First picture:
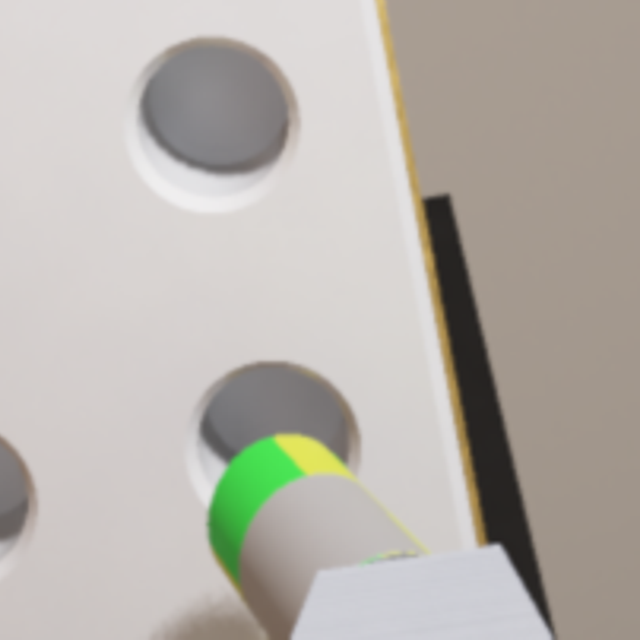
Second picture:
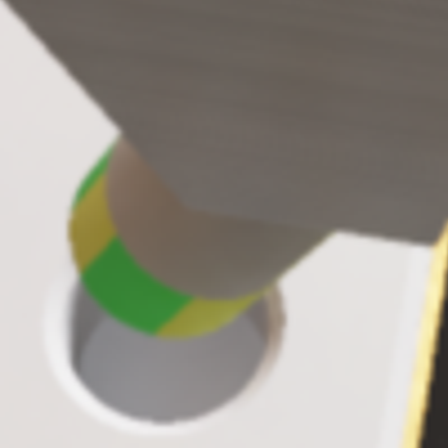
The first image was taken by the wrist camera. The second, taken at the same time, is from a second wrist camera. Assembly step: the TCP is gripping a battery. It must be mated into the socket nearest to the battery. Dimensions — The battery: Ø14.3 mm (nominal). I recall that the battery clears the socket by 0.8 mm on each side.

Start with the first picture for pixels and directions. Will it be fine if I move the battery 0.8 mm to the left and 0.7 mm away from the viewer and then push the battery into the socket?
Not yet. Swing the battery's rear end 20.7° to the left and 4.3° away from the viewer, pivoting on its leading end. Then make that move, and push it straight in.
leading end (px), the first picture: (278, 511)
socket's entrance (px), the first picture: (273, 448)
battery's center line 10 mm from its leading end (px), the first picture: (316, 557)
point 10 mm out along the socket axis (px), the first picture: (270, 495)
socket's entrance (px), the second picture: (164, 319)
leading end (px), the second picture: (166, 240)
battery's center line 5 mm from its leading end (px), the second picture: (188, 217)
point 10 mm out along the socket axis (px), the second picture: (156, 269)
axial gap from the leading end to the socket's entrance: 14.6 mm
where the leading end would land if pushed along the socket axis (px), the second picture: (177, 315)
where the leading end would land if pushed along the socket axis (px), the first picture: (280, 442)

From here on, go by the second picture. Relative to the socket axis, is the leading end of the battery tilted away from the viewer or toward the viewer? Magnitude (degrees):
away, 7.8°

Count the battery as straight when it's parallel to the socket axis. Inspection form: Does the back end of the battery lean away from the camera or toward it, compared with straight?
The back end leans 7.8° toward the camera.
